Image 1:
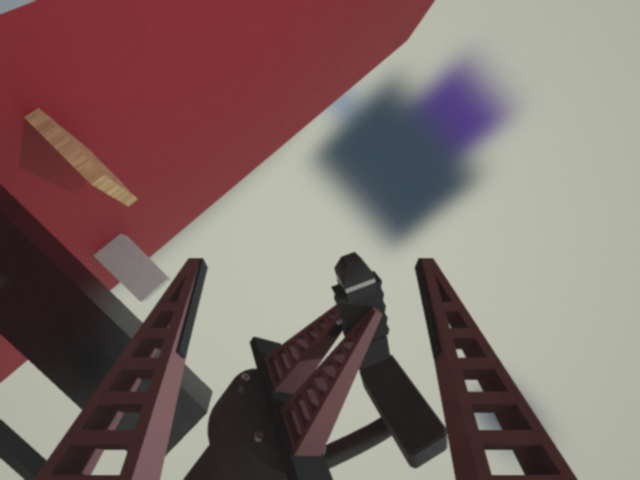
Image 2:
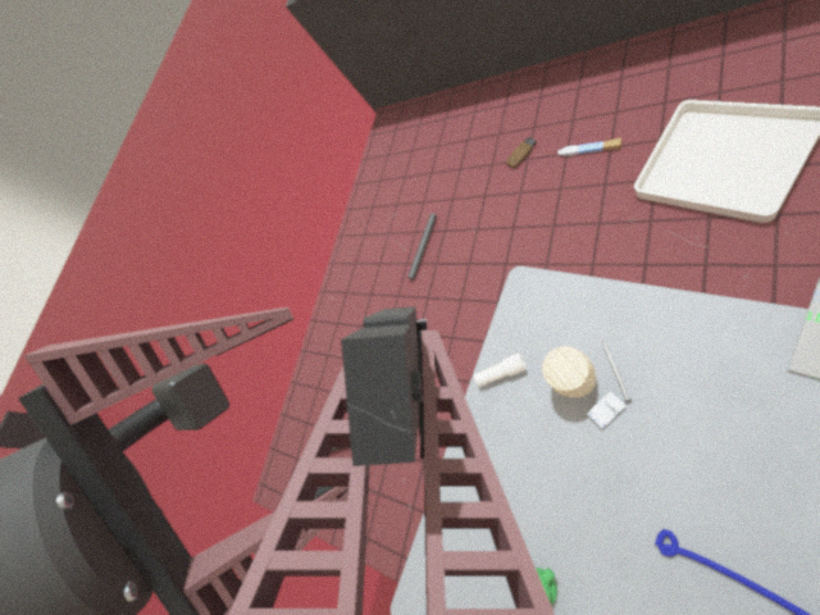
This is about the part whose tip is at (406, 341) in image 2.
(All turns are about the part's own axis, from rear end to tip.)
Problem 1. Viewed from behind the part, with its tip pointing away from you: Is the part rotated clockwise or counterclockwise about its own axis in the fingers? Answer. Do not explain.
Counterclockwise
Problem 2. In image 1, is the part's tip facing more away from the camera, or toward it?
Toward
